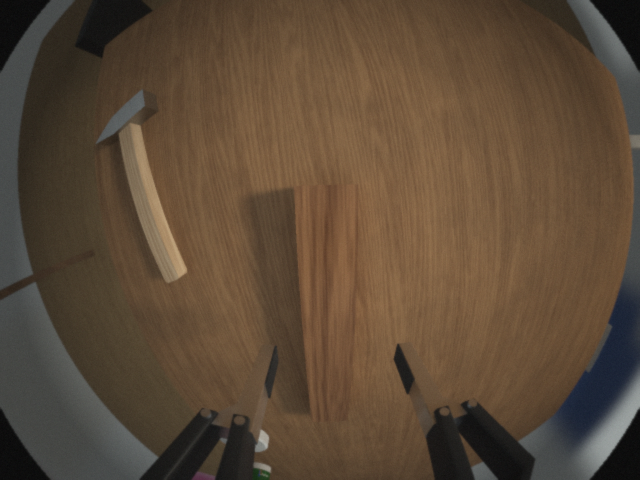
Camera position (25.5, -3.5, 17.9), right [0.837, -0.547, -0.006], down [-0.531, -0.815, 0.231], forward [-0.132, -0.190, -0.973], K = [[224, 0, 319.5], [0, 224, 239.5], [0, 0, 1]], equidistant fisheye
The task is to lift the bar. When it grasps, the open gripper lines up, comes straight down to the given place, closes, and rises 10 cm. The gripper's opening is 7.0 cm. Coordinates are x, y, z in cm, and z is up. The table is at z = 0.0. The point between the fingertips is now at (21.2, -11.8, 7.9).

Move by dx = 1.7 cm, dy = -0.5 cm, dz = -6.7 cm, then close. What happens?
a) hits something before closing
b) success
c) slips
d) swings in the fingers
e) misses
a

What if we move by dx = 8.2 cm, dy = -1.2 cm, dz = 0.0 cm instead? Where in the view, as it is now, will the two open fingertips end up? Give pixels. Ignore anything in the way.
(414, 301) and (503, 291)

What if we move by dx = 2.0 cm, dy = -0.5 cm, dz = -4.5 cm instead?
(313, 307) and (404, 305)

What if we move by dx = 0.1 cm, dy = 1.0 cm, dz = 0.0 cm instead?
(267, 341) and (389, 340)

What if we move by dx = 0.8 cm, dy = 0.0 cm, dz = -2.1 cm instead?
(292, 329) and (397, 326)

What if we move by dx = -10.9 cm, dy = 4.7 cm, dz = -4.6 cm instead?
(169, 320) and (234, 330)

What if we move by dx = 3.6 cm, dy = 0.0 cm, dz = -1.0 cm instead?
(329, 318) and (438, 311)

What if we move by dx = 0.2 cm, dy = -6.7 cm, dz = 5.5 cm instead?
(343, 473) and (452, 451)
